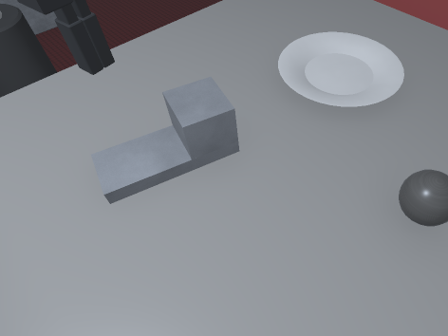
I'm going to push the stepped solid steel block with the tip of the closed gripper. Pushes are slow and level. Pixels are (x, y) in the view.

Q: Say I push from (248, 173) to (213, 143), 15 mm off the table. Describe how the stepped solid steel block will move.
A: It slides, and turns counterclockwise by about 15° (seen from above).
